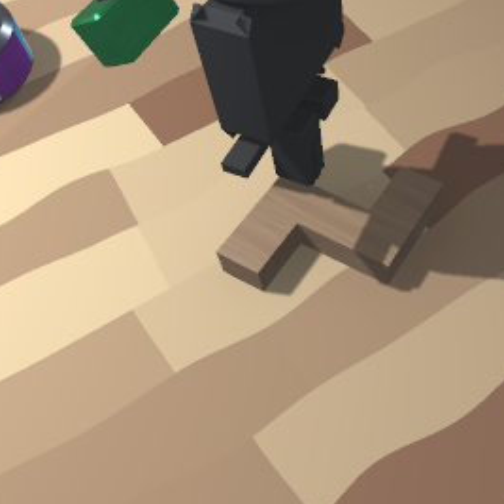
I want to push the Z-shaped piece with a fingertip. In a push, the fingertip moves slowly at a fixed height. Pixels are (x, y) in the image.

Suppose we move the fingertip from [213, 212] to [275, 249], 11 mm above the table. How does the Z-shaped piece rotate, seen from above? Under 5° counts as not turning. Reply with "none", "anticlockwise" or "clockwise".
anticlockwise
